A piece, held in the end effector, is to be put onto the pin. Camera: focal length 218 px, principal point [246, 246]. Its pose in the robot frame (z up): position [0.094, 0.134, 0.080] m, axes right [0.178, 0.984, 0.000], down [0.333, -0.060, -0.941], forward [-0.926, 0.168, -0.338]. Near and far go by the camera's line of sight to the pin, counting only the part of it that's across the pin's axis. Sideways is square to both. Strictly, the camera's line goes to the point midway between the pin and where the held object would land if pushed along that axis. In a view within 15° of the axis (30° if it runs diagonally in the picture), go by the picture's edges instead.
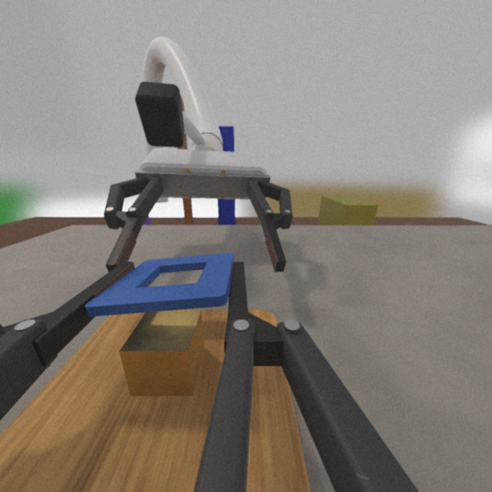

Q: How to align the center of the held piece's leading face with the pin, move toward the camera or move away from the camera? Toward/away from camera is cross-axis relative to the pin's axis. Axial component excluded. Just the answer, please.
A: toward
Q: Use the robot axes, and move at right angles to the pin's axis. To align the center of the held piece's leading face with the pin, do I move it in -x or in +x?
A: +x
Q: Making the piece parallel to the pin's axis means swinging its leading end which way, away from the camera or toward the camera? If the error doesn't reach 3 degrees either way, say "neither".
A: away
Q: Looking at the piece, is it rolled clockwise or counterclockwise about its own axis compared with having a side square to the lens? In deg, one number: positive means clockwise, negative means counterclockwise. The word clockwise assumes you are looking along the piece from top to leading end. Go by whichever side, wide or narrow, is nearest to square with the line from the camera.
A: 21
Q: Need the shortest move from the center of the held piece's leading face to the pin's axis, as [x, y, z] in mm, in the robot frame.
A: [19.0, -3.7, 0.0]
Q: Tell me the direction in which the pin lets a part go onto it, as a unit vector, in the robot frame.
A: [0.00, 0.00, -1.00]
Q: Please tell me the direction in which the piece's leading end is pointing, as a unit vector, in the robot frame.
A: [0.09, 0.08, -0.99]
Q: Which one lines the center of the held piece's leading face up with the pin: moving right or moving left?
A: left
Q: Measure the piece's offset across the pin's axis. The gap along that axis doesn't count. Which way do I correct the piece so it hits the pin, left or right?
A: left
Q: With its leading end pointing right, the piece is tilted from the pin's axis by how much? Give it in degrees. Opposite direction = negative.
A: 3
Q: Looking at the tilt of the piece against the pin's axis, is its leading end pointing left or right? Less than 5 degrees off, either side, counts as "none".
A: none
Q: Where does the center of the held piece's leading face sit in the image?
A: [177, 281]
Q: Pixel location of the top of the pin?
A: [165, 327]
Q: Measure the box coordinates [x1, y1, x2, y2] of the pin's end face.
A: [119, 309, 201, 351]
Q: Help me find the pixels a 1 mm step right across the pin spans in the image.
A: 2.6
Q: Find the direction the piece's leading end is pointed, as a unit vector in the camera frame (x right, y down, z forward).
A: [0.09, 0.96, 0.27]
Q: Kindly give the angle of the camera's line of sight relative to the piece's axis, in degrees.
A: 68 degrees
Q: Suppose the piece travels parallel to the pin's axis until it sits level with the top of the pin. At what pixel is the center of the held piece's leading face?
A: [179, 300]
